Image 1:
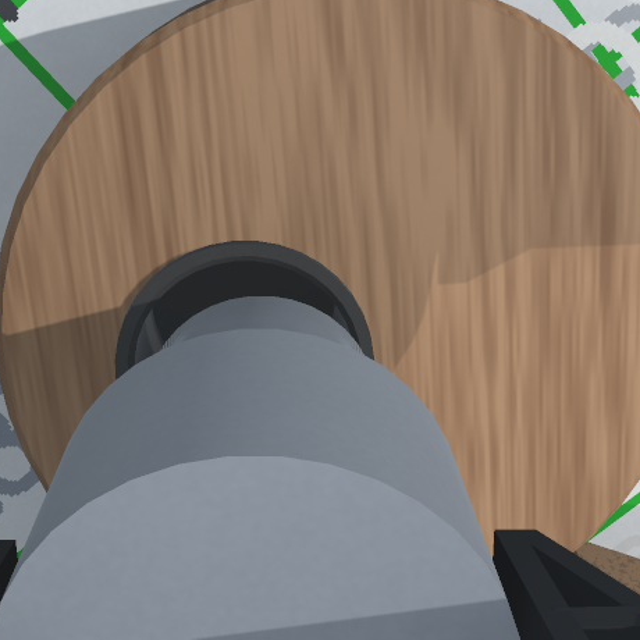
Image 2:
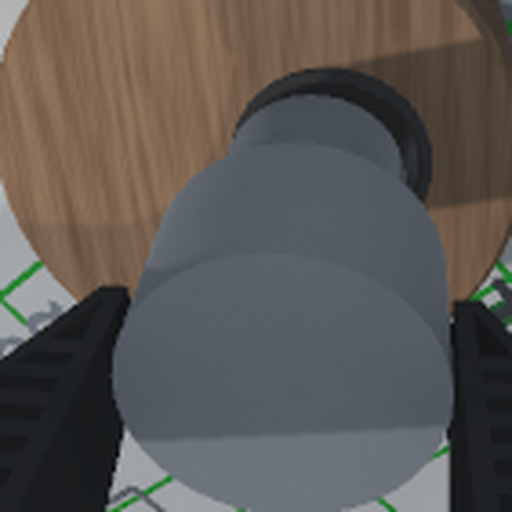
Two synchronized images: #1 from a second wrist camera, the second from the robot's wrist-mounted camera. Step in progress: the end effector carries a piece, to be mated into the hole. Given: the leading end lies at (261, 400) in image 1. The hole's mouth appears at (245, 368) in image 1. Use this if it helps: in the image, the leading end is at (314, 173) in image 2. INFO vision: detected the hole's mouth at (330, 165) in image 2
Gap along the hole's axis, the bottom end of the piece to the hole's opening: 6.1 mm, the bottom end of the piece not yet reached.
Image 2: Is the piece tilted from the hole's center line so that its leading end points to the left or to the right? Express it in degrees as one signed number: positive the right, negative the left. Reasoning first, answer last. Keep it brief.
Leading end at (314, 173)
50 mm back along its center line: (282, 383)
If it were straight, that would be at (268, 382)
The difference has a component of 13.8 px to the right
At about 8.8 px/mm, that's 13.8 / 8.8 = 1.6 mm
Its tail end leans asin(1.6 / 50) = 2° that way, so its leading end points to the left
Answer: -2
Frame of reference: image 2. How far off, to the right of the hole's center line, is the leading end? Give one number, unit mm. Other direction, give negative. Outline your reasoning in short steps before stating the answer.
Leading end at (314, 173), hole at (330, 165)
Gap along the axis ≈ 6.1 mm
Pushed straight in, it lands at (319, 154)
Its miss has a component of 13.4 px to the left
Scale that way ≈ 6.28 px/mm
Offset = 13.4 / 6.28 = 2.1 mm
Answer: -2.1
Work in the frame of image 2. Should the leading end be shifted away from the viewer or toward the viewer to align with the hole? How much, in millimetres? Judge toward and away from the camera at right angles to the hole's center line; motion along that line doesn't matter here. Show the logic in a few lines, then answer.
Image 2: leading end at (314, 173), hole at (330, 165)
Image 1: leading end at (261, 400), hole at (245, 368)
Let g be the gap along the axis, d the offset away from image 2's camera, and s the offset to the right in image 2
s ≈ -2.1 mm
In image 2 it looks 1.7 mm out along the axis: 0.48 g + 0.88 d + 0.01 s = 1.7
In image 1 it looks 3.9 mm out along the axis: 0.37 g - 0.91 d - 0.16 s = 3.9
Solving: g = 6.2 mm, d = -1.4 mm
Answer: away, 1.4 mm
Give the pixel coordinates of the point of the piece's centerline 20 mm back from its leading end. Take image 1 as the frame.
(259, 479)
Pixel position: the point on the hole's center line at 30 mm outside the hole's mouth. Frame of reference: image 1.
(247, 483)
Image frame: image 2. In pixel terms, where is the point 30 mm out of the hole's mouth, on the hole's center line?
(309, 269)
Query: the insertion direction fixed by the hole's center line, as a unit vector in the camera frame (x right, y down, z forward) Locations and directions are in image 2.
[0.03, -0.54, 0.84]
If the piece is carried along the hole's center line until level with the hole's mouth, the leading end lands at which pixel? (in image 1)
(260, 381)
